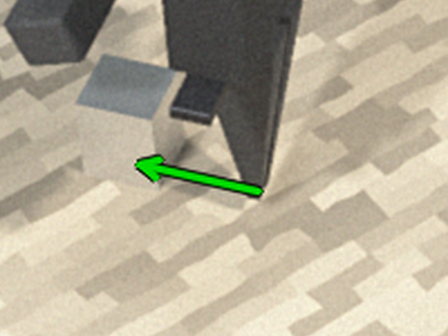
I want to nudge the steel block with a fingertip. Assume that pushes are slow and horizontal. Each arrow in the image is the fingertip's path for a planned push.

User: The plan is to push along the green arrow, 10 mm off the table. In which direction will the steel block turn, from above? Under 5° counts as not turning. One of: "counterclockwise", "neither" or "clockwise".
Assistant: clockwise
